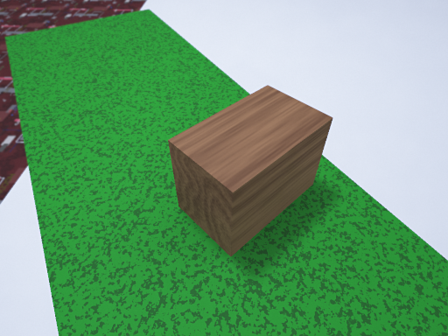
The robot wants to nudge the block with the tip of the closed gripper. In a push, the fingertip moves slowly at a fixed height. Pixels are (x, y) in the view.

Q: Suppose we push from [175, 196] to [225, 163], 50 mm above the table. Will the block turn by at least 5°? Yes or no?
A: No
